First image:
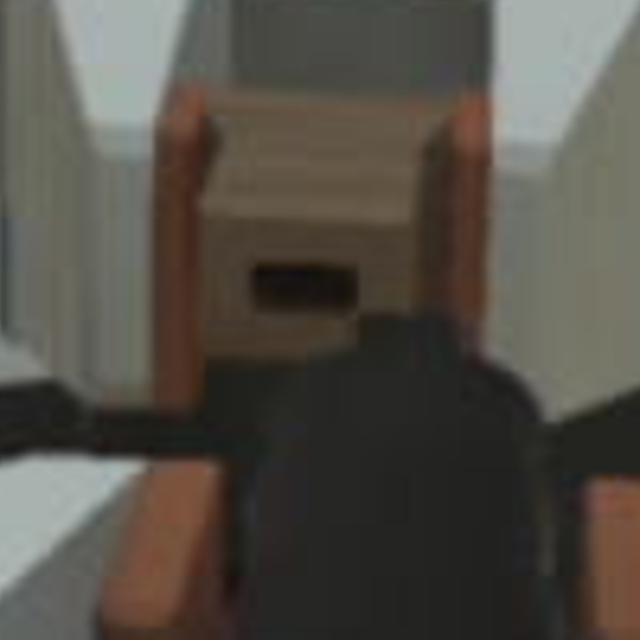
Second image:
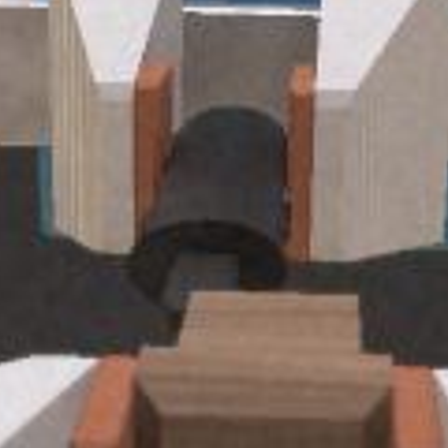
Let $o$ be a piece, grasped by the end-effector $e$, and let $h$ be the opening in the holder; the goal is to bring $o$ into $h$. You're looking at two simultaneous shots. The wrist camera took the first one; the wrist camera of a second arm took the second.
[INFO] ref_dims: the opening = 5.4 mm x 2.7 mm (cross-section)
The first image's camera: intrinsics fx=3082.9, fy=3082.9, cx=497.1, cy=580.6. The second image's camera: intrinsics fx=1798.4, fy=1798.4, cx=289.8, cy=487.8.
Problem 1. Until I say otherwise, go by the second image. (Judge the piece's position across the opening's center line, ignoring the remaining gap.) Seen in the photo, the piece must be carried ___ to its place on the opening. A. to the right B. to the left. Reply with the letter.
A
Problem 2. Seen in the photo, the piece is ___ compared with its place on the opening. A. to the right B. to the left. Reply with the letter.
B
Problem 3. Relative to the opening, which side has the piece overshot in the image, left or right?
Left
